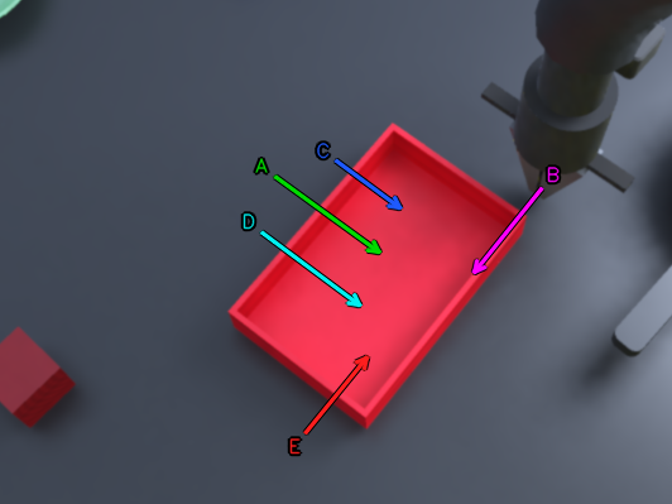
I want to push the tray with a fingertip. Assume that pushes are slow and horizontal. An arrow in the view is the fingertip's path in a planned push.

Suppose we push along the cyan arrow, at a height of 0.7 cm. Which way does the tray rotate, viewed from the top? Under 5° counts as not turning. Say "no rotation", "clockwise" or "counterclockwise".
counterclockwise
